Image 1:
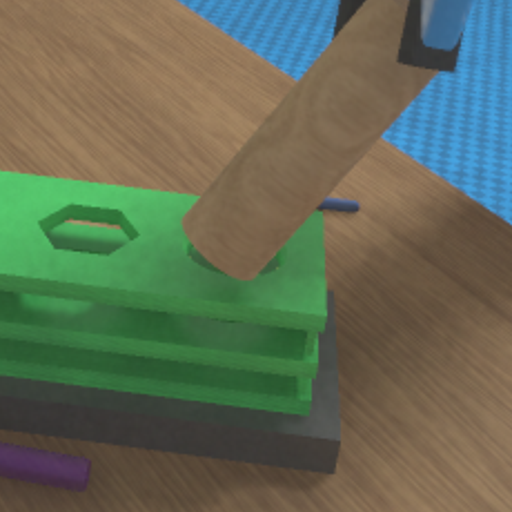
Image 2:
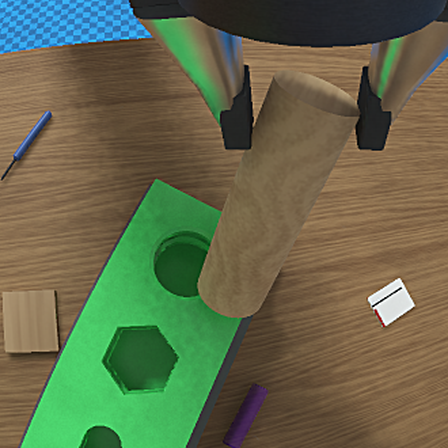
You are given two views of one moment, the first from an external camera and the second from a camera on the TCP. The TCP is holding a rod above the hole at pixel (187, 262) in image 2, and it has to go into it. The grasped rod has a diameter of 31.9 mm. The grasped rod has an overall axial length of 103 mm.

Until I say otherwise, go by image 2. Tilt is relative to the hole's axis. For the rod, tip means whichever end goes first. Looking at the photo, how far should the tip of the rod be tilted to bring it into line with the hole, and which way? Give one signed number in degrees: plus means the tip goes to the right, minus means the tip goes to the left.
7°
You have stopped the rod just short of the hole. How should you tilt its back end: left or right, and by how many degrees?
Left, 7°
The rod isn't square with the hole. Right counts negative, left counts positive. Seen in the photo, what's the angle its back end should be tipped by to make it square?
7°
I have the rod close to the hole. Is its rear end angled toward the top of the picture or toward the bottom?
Top
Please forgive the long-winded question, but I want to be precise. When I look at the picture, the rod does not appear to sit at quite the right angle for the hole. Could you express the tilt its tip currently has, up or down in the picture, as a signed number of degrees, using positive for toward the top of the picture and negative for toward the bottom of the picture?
-31°
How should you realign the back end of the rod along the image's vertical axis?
Tilt it down
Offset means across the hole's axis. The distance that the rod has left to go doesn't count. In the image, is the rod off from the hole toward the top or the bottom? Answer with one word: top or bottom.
bottom
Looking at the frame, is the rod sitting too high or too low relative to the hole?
Too low
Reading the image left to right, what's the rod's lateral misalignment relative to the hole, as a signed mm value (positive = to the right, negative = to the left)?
+20.7 mm
